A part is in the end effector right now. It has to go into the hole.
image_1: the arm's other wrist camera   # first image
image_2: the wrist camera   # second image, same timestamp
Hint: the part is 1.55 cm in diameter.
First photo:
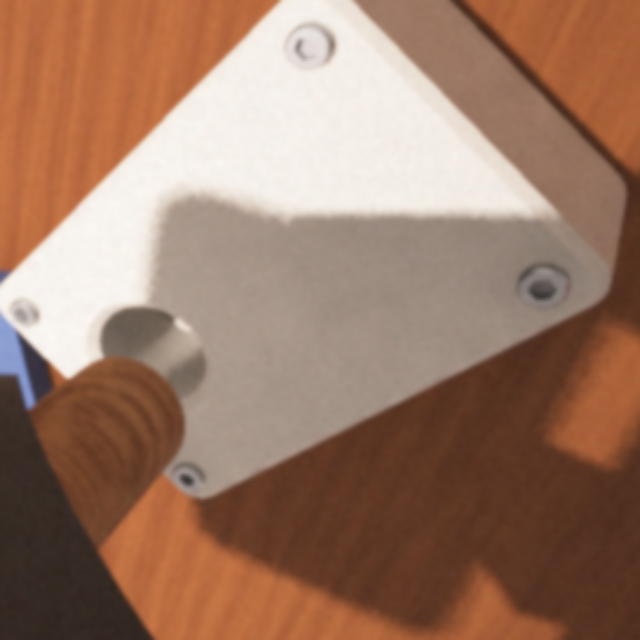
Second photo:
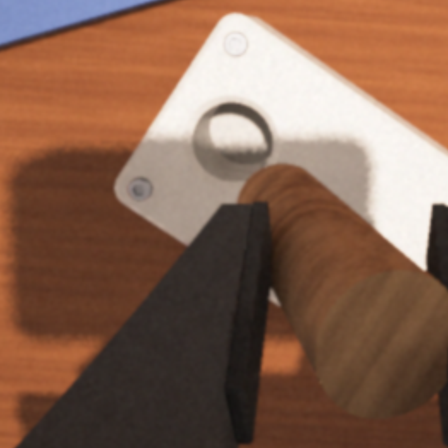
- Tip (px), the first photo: [122, 418]
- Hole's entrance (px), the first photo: [146, 360]
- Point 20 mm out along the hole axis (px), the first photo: [88, 441]
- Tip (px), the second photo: [281, 207]
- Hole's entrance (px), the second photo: [231, 143]
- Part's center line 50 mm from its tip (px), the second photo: [376, 326]
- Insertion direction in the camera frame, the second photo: [0.00, -0.16, 0.99]
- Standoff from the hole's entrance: 26.8 mm
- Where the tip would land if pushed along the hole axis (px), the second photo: [293, 175]
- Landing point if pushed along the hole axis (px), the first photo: [202, 303]
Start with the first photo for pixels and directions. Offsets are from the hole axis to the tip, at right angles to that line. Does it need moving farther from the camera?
Yes.
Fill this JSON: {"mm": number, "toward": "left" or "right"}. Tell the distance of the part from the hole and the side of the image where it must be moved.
{"mm": 1.8, "toward": "left"}
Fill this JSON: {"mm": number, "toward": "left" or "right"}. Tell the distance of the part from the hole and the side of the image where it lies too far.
{"mm": 1.8, "toward": "right"}
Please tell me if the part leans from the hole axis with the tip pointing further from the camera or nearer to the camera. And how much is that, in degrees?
Further, 16°
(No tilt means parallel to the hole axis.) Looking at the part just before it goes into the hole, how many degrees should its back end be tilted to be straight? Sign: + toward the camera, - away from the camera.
-16°
